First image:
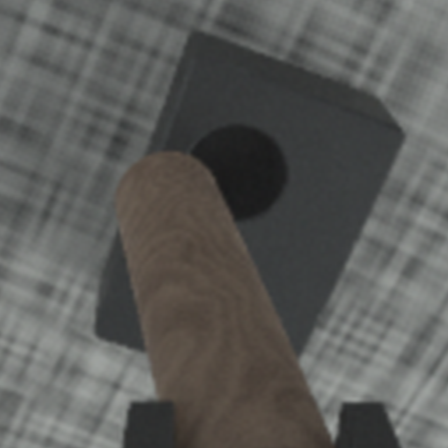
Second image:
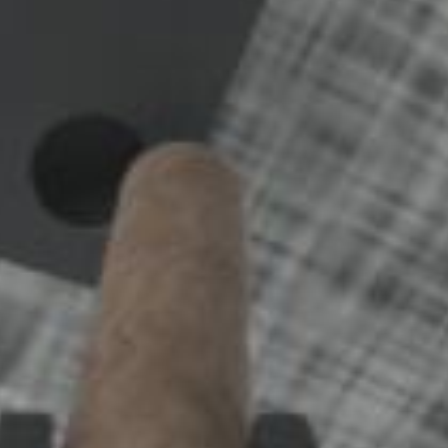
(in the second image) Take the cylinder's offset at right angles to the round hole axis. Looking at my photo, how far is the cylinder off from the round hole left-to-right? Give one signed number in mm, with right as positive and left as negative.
+17 mm
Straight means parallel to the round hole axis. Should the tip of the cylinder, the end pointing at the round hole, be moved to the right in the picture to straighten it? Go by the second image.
No
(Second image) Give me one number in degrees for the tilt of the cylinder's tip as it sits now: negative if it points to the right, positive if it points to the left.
-8°
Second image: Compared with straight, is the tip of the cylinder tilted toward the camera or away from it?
The tip is tilted 4° away from the camera.
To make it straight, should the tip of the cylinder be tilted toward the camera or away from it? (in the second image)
The tip should be tilted 4° toward the camera.
